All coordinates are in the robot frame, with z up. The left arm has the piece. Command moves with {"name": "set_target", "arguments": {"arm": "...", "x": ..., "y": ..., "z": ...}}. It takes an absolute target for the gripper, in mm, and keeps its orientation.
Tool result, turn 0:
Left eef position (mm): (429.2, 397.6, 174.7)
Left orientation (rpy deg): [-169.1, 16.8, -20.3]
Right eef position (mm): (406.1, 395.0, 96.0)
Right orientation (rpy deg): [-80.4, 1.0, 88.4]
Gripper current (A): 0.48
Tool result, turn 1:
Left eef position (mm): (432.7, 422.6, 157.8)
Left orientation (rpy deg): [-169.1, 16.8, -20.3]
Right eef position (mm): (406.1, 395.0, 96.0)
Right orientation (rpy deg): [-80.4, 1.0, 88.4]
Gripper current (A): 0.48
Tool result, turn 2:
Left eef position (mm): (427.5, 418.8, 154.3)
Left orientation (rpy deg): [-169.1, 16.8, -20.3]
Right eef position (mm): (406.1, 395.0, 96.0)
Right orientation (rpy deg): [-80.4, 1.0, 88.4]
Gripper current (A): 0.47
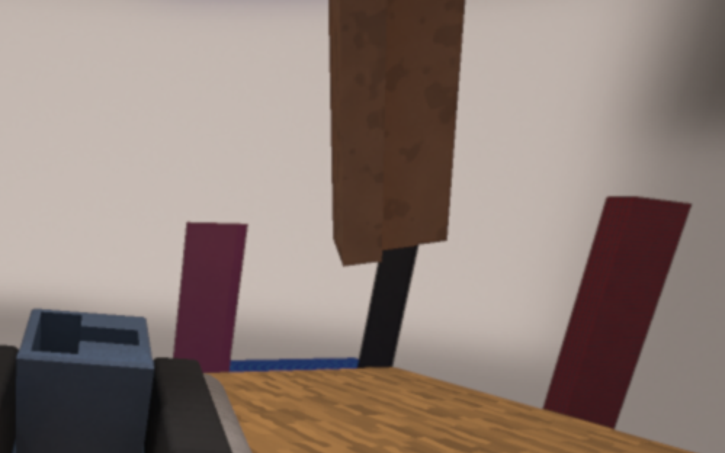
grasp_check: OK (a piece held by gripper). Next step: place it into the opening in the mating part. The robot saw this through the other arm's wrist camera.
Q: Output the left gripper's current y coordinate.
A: 418.8
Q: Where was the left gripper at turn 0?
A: (429.2, 397.6, 174.7)
